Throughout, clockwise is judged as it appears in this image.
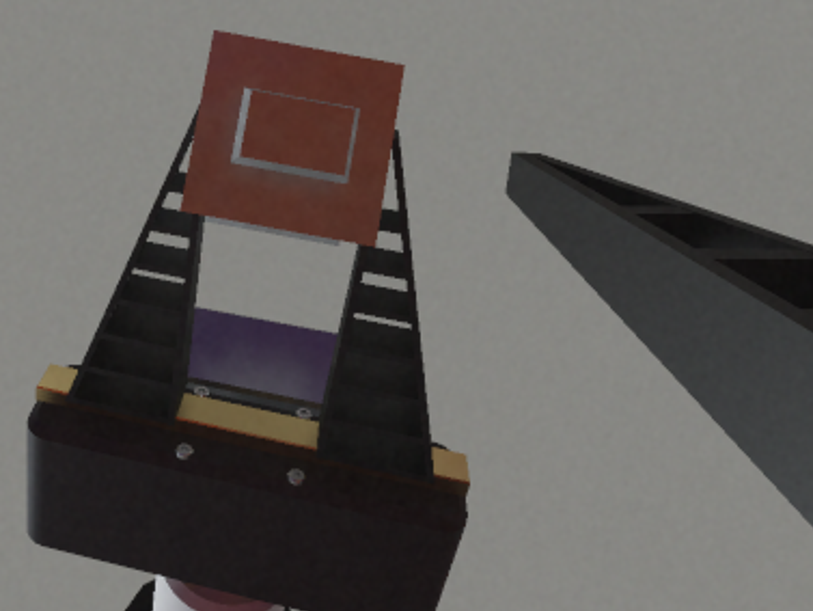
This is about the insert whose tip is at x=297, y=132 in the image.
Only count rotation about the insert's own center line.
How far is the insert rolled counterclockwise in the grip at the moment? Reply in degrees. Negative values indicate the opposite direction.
0
